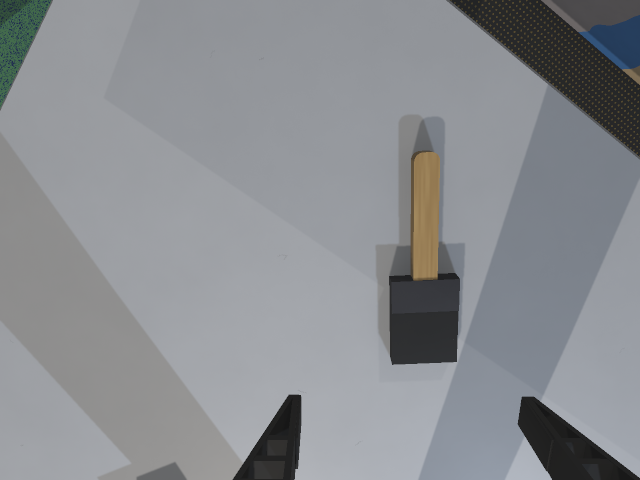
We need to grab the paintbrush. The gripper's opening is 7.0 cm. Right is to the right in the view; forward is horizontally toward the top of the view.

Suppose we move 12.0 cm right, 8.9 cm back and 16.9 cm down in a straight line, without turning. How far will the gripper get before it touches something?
All the way
